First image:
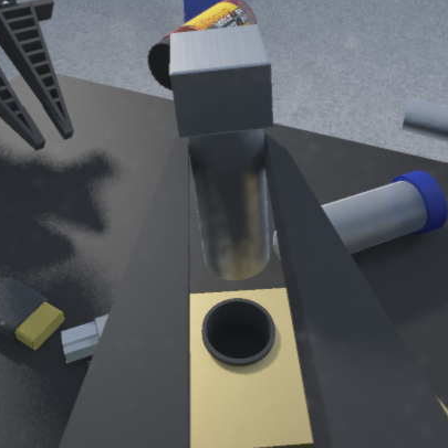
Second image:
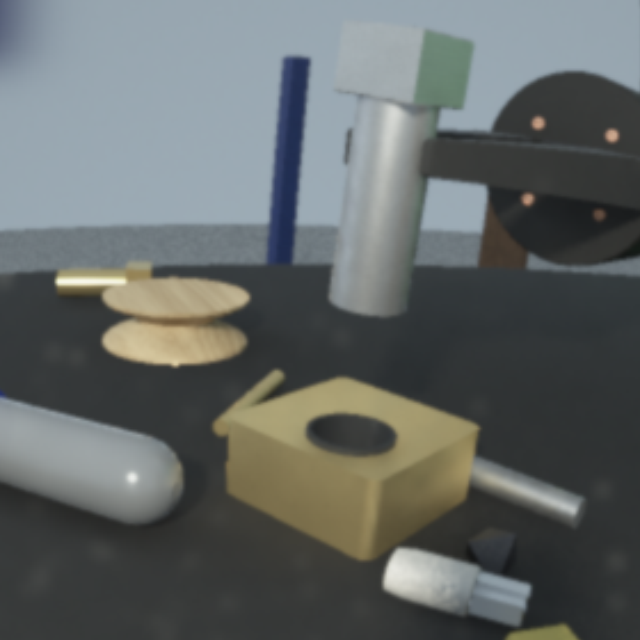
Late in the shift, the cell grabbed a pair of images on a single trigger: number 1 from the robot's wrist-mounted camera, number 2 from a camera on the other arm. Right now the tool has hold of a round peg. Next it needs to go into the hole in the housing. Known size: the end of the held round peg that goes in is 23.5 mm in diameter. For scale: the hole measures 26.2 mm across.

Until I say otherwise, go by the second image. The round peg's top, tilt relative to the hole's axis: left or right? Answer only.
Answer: Right

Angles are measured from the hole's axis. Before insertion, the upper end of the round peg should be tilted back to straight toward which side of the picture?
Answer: Left

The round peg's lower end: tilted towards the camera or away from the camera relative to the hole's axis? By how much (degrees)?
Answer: Away, 4 degrees

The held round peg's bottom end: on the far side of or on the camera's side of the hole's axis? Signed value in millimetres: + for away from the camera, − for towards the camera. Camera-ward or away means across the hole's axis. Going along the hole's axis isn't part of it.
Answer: -0.9

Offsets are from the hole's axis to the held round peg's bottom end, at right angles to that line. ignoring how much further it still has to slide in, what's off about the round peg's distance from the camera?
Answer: it's too close

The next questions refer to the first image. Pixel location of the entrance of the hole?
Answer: [238, 328]

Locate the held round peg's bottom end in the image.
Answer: [236, 254]

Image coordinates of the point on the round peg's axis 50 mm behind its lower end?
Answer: [225, 140]

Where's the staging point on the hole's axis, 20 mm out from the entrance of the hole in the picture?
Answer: [239, 296]

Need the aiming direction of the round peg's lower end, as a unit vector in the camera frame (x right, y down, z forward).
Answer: [0.08, 0.85, 0.52]

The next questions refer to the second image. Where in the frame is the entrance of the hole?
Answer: [351, 430]

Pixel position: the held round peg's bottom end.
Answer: [367, 302]

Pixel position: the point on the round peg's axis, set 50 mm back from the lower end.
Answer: [393, 138]

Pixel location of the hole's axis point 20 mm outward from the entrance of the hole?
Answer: [358, 371]

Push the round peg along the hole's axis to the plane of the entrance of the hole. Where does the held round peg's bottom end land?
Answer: [353, 431]

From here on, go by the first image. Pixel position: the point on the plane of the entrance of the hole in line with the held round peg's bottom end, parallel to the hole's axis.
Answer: [235, 328]
